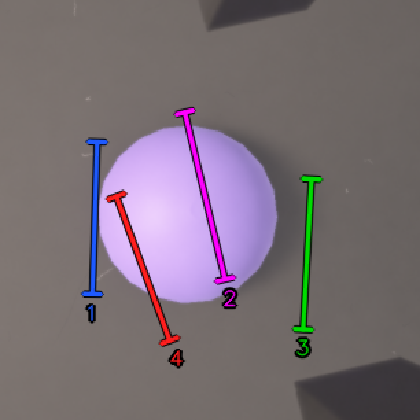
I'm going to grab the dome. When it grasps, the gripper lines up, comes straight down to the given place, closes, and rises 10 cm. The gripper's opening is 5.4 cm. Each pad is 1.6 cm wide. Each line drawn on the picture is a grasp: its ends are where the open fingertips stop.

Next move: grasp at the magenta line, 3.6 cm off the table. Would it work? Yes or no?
No
